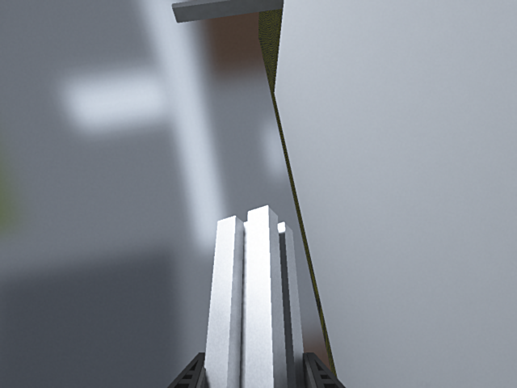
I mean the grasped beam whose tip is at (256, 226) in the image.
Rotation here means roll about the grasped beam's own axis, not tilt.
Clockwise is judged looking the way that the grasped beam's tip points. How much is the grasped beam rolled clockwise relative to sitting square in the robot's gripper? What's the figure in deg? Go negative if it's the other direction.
-29.9
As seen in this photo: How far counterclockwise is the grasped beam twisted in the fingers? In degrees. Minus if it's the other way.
29.9
